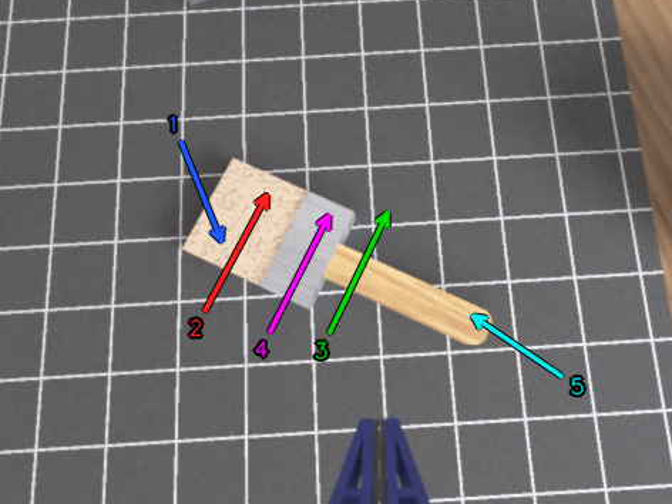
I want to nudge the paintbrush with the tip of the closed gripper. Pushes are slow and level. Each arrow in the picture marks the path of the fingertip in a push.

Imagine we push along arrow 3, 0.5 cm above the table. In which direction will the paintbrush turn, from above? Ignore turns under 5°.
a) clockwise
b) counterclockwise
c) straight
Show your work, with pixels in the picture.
The push goes from (329, 332) to (387, 213).
In the picture, it goes mostly up.
The center of mass is at (317, 254).
The push's line passes right of the center of mass.
Pushing up, right of the center of mass, turns it counterclockwise.
Answer: b
